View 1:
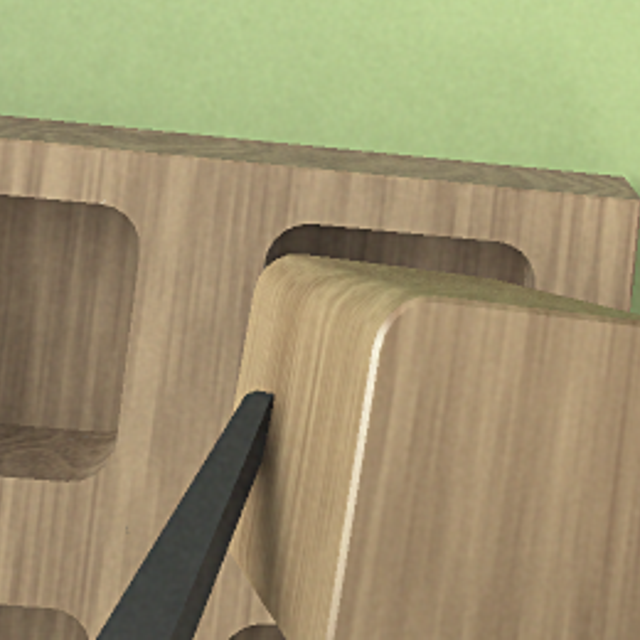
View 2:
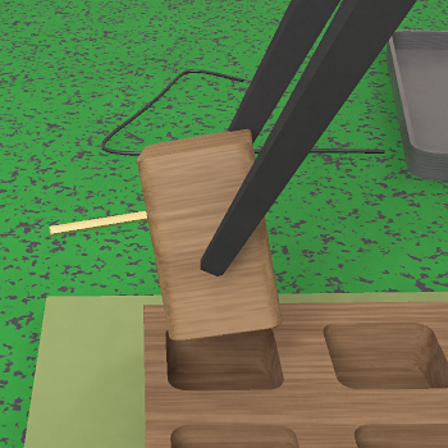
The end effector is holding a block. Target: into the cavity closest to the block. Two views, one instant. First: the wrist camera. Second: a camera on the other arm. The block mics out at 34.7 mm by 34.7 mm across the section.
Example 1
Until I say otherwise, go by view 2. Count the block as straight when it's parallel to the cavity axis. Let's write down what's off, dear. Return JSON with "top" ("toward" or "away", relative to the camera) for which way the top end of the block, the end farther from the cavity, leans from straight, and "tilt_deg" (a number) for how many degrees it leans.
{"top": "away", "tilt_deg": 16}
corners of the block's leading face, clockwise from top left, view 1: (264, 253), (520, 286), (481, 562), (211, 547)
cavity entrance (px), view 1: (390, 369)
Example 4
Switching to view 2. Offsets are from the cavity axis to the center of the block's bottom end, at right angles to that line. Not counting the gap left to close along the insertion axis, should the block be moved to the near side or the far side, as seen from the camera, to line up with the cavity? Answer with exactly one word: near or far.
far
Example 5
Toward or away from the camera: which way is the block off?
Toward the camera
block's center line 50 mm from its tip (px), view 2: (198, 165)
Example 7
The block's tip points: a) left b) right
b
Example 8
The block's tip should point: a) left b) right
a
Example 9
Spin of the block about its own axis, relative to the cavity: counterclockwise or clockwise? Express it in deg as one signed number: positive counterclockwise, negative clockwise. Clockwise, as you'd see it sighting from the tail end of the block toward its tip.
-4
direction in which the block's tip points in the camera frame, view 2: [0.19, 0.97, 0.16]
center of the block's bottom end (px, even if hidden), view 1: (374, 409)
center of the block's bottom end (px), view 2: (225, 318)
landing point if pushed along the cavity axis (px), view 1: (379, 373)
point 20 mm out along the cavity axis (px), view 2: (223, 303)
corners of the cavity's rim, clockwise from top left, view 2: (164, 324), (271, 323), (286, 389), (168, 390)
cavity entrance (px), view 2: (222, 355)
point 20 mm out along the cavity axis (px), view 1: (383, 417)
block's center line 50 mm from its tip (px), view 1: (513, 498)
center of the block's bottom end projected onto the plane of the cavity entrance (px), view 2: (224, 357)
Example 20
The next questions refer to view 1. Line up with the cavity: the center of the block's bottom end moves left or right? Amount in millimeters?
right, 1.3 mm
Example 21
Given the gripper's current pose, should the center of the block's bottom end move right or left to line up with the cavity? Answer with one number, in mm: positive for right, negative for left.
1.3
